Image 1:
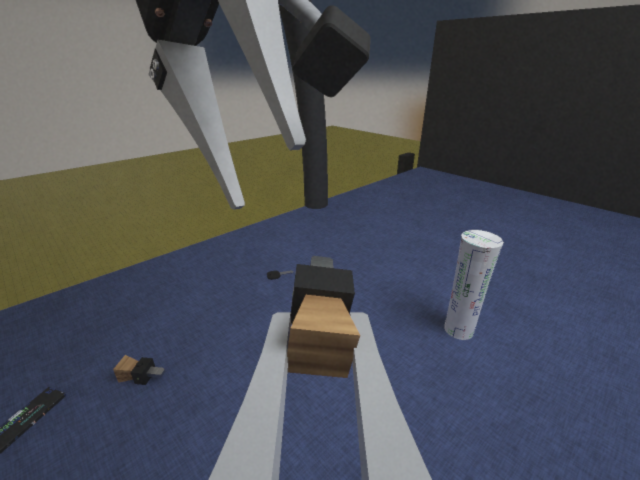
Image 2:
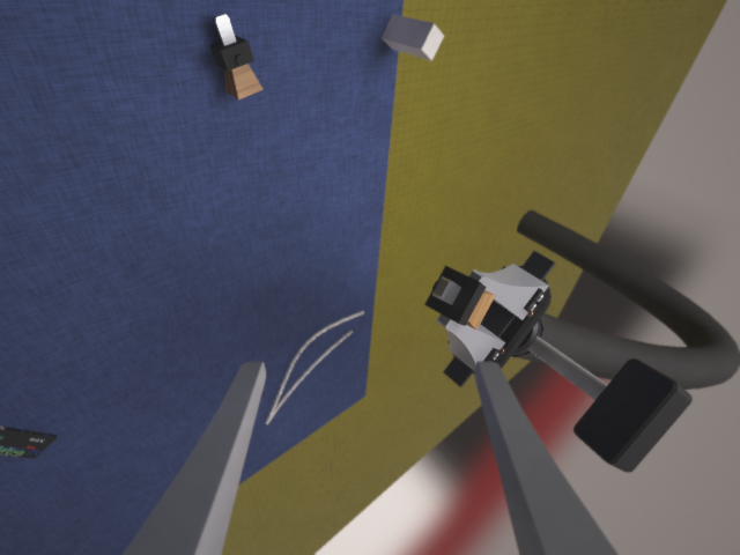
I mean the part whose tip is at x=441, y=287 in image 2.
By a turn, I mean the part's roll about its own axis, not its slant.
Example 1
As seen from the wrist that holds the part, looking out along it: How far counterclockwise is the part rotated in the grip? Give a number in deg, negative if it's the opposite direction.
-8

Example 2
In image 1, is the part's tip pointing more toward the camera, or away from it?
away
